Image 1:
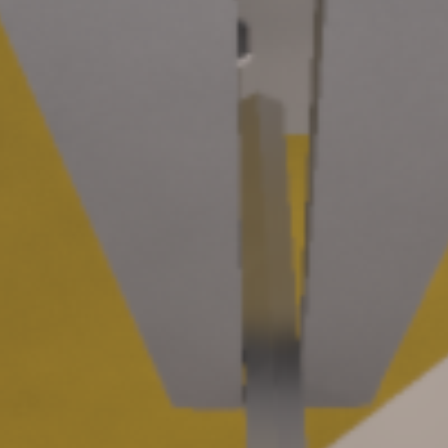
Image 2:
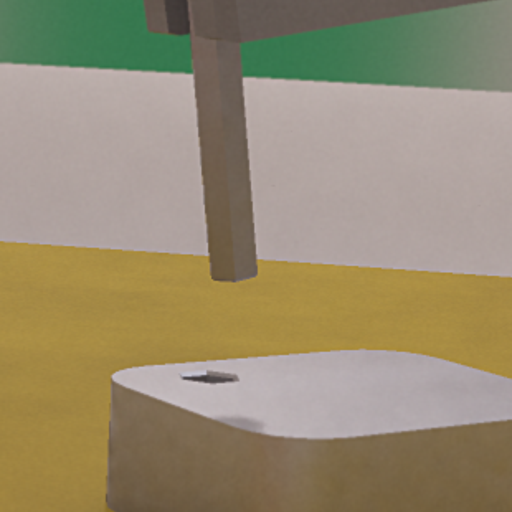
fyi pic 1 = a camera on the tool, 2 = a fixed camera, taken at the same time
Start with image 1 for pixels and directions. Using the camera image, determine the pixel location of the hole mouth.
[222, 42]
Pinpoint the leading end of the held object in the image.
[257, 111]
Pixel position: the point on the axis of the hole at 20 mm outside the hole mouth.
[221, 138]
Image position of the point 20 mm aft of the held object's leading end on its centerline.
[264, 238]
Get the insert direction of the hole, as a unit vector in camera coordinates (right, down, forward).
[-0.01, -0.80, 0.59]
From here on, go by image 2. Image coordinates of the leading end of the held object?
[234, 275]
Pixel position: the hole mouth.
[209, 376]
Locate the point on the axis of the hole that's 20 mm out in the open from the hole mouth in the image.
[216, 235]
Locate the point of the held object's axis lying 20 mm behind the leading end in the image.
[222, 133]
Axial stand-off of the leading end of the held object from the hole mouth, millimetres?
15.0 mm
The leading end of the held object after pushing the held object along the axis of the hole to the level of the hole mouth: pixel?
[228, 383]
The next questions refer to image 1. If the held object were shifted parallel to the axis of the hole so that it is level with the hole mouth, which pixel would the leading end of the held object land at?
[255, 40]
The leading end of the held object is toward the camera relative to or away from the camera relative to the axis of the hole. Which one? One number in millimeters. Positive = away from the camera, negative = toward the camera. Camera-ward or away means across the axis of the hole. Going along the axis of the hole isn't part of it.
-0.3
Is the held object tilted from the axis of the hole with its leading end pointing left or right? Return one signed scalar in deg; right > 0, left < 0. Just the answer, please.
-2
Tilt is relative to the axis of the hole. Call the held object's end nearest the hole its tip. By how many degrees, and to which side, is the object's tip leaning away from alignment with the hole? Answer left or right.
2 degrees, left
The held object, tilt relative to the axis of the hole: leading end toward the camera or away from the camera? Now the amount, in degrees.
10 degrees toward
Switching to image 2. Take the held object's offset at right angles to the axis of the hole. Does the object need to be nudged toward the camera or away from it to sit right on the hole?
Away from it
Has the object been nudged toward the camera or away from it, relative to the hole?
Toward it
